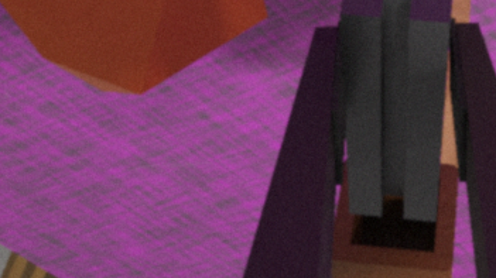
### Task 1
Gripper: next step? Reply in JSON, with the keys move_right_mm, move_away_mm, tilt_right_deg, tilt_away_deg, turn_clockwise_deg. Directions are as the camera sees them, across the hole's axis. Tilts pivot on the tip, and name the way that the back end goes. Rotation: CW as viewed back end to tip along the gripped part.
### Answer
{"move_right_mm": 0.0, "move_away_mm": 0.1, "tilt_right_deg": 0, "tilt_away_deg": 0, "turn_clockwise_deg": 0}
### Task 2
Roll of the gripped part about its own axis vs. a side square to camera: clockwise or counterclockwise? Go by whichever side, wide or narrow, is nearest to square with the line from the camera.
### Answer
clockwise
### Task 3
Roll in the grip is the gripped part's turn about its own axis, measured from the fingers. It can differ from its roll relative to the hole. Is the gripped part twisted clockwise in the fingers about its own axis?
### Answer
yes
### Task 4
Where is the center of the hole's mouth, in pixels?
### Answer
[396, 210]
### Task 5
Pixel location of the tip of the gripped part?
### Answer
[397, 179]
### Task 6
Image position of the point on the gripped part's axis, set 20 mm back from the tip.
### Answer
[398, 113]
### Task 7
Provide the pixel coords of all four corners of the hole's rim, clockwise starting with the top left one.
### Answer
[360, 171], [440, 178], [434, 252], [349, 244]
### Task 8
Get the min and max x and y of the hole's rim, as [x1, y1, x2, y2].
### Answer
[349, 171, 440, 252]
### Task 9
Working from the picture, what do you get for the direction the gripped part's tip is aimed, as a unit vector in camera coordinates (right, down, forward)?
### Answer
[-0.02, 0.72, 0.70]
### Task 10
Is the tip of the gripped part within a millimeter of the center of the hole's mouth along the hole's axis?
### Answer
no
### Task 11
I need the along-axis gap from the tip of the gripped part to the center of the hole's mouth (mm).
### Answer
10.6
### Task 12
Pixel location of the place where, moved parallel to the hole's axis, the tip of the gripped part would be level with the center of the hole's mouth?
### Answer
[396, 211]
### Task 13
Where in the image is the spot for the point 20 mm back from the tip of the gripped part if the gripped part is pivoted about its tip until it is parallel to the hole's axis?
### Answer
[398, 113]
